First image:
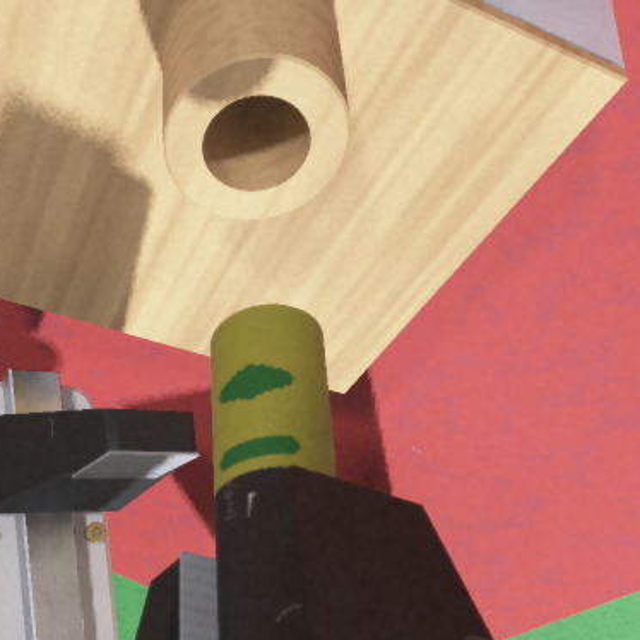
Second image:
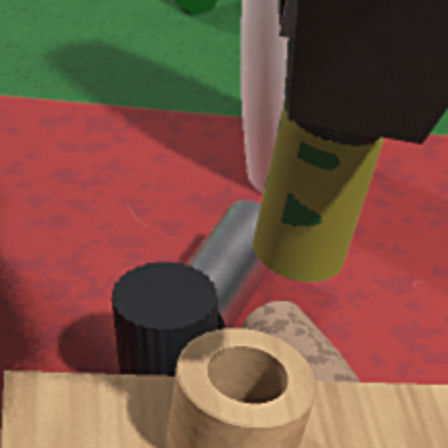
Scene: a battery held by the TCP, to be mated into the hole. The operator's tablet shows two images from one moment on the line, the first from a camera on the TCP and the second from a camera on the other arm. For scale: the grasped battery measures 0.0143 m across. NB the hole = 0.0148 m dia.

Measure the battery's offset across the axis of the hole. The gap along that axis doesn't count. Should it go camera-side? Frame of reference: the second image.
No.
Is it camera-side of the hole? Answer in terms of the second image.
Yes.
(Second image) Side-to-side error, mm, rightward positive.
3.4 mm
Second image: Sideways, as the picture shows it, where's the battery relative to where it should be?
Too far right
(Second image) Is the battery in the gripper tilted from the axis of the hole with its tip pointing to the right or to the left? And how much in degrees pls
left, 1.1 degrees
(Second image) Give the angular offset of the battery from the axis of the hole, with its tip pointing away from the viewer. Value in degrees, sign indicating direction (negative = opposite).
+1.4
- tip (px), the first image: [266, 341]
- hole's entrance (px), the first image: [256, 145]
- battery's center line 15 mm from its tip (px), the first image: [272, 440]
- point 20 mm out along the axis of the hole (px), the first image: [263, 253]
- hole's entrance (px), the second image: [248, 374]
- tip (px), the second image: [297, 253]
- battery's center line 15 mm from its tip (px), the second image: [321, 167]
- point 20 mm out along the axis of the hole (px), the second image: [268, 286]
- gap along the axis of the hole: 30.1 mm
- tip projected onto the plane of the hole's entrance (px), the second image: [263, 391]
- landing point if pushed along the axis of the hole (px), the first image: [255, 176]
